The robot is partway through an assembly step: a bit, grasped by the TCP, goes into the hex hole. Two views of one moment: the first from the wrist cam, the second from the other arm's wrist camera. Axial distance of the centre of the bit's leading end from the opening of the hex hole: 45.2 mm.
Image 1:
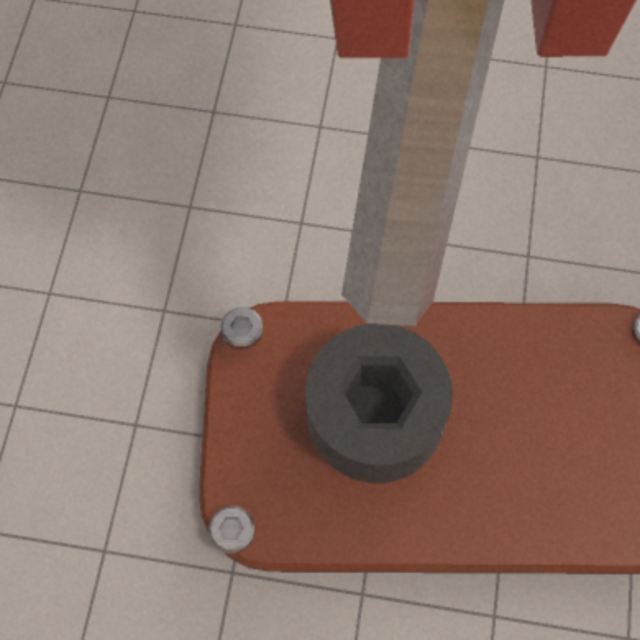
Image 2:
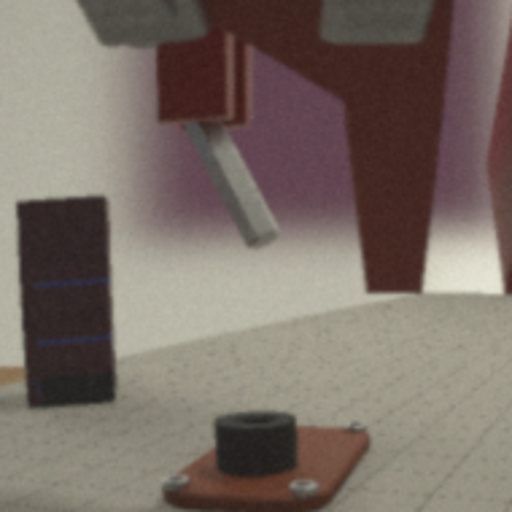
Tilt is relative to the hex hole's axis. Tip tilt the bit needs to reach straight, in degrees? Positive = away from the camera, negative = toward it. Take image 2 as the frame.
+17°

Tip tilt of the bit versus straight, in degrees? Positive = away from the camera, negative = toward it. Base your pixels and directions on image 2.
-17°

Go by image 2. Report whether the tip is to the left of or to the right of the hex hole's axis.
Right

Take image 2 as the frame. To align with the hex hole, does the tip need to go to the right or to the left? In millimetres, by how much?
3.6 mm left

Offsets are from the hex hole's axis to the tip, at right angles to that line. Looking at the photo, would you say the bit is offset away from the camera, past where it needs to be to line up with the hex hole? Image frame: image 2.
No

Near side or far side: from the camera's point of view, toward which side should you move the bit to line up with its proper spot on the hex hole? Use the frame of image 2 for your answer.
Far side
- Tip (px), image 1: [386, 302]
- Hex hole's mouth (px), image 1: [379, 391]
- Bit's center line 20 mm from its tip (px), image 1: [420, 133]
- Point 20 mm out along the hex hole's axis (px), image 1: [384, 346]
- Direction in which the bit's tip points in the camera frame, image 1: [-0.13, 0.79, 0.60]
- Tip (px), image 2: [264, 241]
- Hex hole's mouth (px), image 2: [255, 419]
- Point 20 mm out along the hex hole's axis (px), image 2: [252, 341]
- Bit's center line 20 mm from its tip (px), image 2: [230, 175]
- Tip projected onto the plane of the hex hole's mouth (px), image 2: [269, 420]
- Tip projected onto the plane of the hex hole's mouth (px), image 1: [372, 419]
